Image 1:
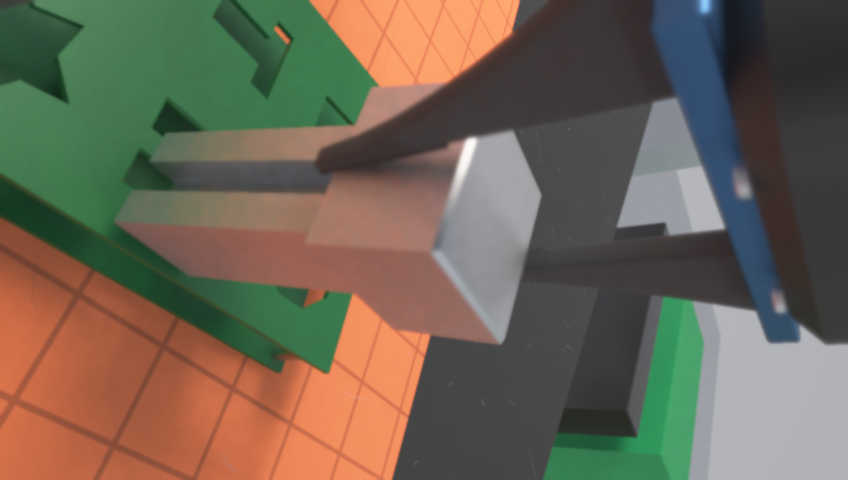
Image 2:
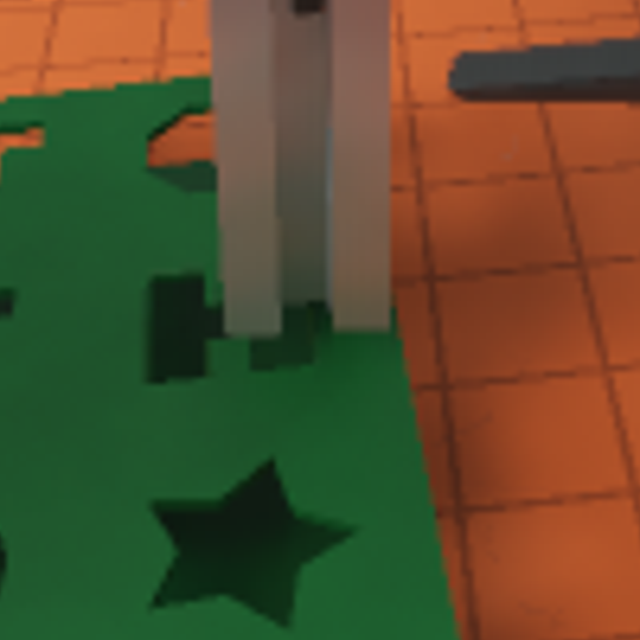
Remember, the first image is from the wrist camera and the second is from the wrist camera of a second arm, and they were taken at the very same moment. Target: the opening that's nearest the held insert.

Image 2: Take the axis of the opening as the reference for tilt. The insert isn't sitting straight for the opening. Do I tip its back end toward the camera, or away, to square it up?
Toward

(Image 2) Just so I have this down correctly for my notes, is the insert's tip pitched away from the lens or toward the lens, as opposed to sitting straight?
Toward

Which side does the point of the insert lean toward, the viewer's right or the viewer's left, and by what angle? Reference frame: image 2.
The viewer's left, 6°

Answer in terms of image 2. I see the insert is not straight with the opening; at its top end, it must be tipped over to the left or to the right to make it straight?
It must be tipped to the left.

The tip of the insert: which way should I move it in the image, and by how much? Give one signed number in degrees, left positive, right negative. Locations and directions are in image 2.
-6°

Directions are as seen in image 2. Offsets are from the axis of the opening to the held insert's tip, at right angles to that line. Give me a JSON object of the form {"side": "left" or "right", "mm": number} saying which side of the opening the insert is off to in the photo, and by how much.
{"side": "right", "mm": 13.7}

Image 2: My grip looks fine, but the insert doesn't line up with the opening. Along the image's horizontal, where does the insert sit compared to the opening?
To the right of it.
